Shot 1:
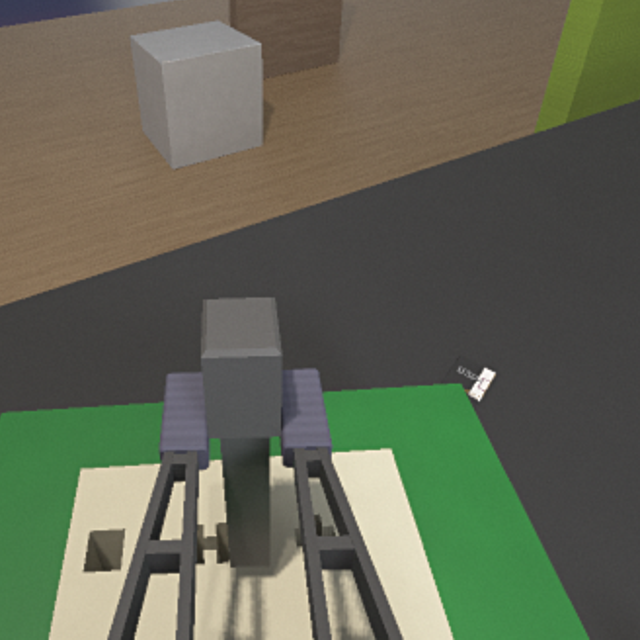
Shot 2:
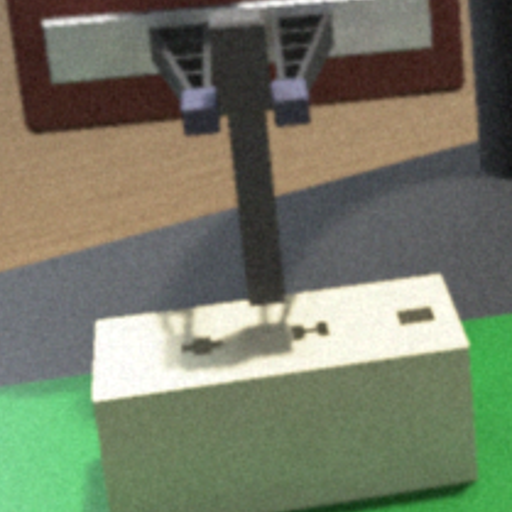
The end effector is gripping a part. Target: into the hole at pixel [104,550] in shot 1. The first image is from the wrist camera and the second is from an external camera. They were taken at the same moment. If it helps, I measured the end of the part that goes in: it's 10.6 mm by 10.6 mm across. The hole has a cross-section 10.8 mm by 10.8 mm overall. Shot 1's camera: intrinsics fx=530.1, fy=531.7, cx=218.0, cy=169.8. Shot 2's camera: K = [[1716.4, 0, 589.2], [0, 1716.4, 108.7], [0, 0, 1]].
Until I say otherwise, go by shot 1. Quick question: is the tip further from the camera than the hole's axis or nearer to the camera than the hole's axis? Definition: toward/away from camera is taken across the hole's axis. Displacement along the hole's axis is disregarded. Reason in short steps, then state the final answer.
Shot 1: tip at (249,544), hole at (104,550)
Shot 2: tip at (267,297), hole at (415,315)
Let g be the gap along the axis, d the offset away from shot 1's camera, and s the offset to the right in shot 1
s ≈ 39.7 mm
In shot 1 it looks -16.6 mm out along the axis: 0.45 g + 0.87 d - 0.2 s = -16.6
In shot 2 it looks 9.1 mm out along the axis: 0.9 g - 0.4 d - 0.15 s = 9.1
Solving: g = 10.0 mm, d = -15.1 mm
Answer: Nearer
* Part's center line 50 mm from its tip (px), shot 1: (244,433)
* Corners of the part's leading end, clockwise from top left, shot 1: (229,524), (267,523), (270,566), (230,567)
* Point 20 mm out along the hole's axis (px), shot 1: (93,513)
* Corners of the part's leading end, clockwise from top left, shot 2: (248,292), (284,288), (286,303), (248,307)
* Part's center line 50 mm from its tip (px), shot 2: (249,136)
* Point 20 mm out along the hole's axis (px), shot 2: (410,253)
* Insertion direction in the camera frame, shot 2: [0.04, 0.95, 0.32]
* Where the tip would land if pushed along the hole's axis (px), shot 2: (270,328)
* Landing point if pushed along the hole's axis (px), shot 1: (250,561)
